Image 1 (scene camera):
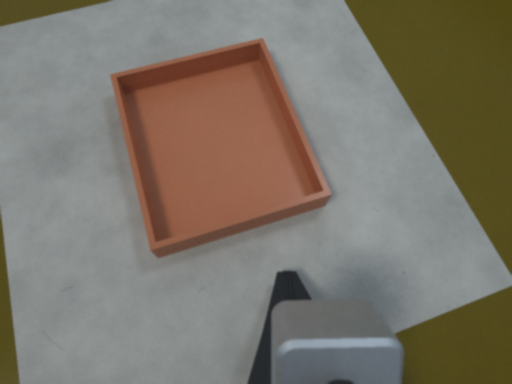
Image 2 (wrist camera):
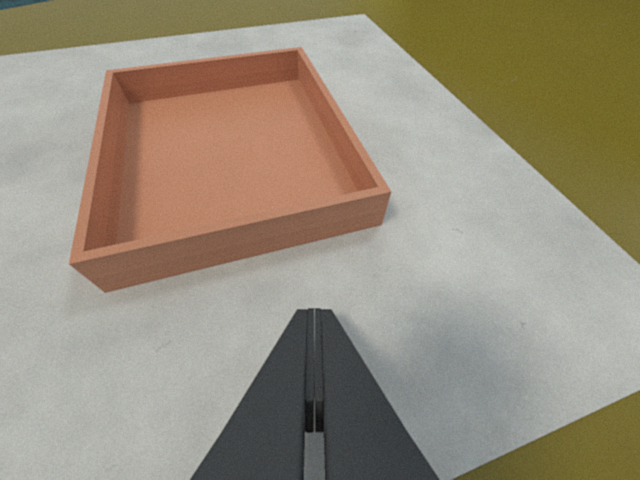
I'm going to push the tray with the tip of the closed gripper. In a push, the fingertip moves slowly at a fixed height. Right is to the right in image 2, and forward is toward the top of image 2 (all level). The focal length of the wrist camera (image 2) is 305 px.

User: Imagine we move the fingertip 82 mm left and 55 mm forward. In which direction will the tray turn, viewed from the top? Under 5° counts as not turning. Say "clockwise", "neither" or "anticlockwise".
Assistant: clockwise
